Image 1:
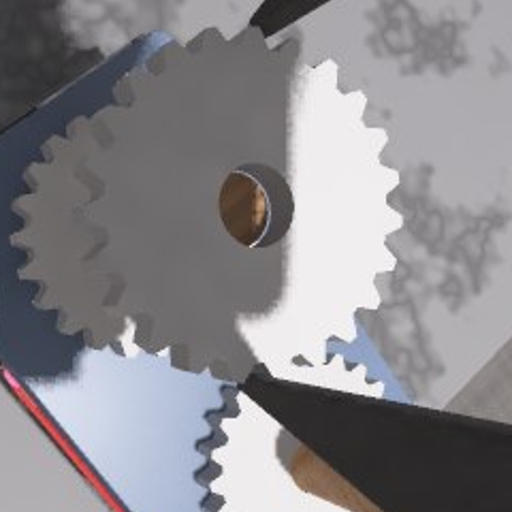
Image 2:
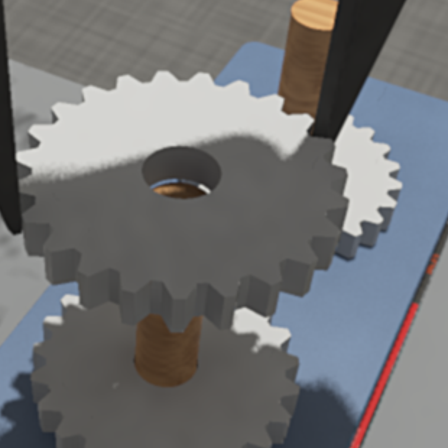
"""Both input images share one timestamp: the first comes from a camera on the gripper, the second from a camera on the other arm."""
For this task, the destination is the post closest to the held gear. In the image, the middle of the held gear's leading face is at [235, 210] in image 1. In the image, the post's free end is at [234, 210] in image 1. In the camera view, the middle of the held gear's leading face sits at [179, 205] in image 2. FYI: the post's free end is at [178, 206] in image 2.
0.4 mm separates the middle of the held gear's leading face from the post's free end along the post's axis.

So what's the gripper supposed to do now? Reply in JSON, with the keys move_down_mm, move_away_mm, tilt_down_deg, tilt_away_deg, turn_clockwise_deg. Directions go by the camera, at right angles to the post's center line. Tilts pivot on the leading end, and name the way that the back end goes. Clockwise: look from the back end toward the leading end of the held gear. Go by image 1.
{"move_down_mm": 0.0, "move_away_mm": 0.0, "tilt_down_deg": 0, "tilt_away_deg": 0, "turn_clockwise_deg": 0}
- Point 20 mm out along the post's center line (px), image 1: [292, 197]
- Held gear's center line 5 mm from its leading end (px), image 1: [248, 207]
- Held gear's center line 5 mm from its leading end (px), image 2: [180, 185]
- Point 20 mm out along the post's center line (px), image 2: [185, 121]
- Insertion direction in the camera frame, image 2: [-0.04, 0.68, 0.73]
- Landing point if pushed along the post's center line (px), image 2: [178, 206]
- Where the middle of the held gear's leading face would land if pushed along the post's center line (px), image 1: [234, 210]
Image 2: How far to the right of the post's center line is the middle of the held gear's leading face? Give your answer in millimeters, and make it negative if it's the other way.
0.0
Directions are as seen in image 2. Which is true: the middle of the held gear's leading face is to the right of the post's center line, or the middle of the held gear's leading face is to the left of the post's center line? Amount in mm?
0.0 mm
